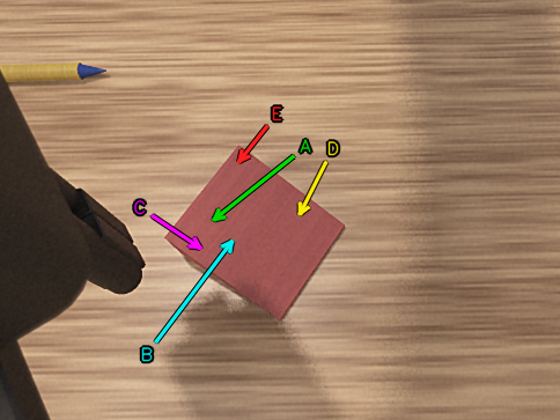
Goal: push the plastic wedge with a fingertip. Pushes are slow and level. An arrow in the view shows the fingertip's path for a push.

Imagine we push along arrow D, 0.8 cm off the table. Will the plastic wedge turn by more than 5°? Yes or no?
Yes
